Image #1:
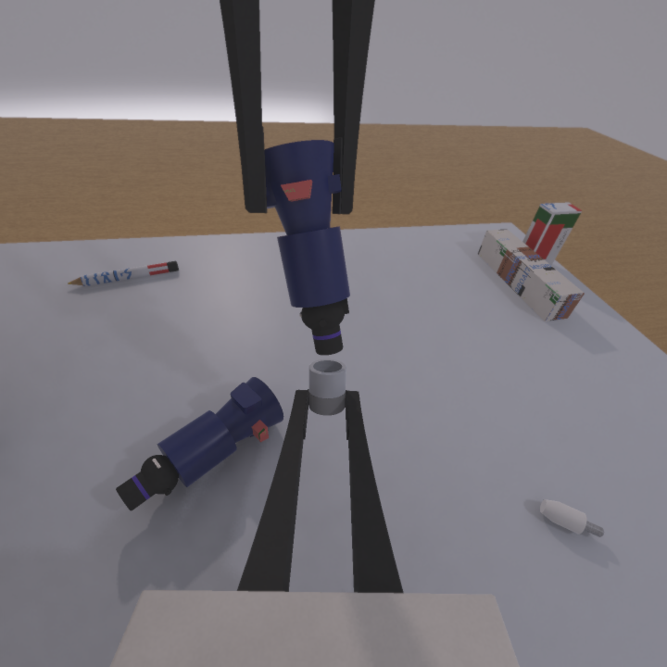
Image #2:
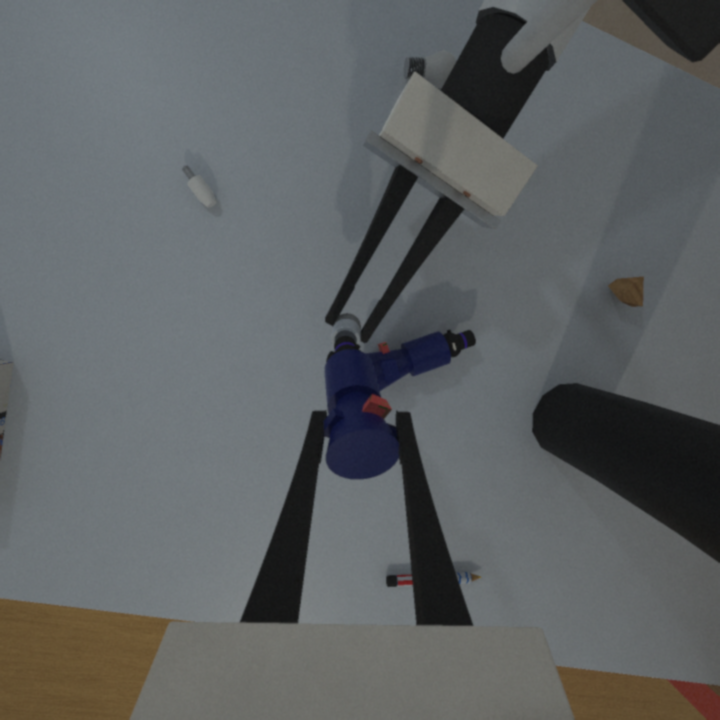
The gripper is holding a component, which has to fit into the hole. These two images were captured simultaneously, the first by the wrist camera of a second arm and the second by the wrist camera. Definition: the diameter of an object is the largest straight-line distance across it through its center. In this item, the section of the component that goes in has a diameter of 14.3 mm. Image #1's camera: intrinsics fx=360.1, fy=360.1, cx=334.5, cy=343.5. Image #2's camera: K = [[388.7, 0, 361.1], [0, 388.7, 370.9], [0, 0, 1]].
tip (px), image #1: (329, 350)
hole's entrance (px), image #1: (327, 366)
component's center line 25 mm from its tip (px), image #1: (321, 303)
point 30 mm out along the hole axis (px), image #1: (328, 311)
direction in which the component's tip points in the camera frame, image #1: [0.16, 0.94, 0.31]
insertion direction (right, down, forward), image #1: [-0.02, 0.93, 0.36]
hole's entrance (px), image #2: (345, 340)
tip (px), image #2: (344, 344)
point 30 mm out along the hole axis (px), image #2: (343, 362)
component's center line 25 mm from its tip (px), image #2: (348, 367)
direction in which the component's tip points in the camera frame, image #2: [-0.13, -0.61, 0.78]
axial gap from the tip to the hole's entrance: 9.6 mm
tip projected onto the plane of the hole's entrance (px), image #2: (345, 338)
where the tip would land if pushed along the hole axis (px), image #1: (329, 367)

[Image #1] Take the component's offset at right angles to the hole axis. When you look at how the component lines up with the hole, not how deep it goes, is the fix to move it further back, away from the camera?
Yes

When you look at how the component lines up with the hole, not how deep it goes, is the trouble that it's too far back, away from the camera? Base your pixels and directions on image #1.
No

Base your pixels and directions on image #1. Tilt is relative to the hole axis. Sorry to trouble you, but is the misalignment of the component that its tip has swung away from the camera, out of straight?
No

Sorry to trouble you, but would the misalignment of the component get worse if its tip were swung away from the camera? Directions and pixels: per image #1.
No

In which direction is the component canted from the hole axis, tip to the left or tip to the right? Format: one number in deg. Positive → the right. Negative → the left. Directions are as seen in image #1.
11

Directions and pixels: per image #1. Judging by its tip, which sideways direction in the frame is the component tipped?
Right

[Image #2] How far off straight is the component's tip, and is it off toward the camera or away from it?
6°, toward the camera

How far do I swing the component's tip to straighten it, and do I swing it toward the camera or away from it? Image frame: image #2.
6°, away from the camera

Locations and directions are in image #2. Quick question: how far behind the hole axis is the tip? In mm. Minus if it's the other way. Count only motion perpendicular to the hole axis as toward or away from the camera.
-1.8

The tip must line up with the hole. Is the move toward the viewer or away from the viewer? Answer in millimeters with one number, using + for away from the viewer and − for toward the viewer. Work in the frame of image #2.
1.8

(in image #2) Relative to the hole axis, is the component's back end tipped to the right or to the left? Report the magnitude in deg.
9° right

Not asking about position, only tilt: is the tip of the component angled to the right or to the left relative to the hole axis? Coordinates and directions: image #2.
left
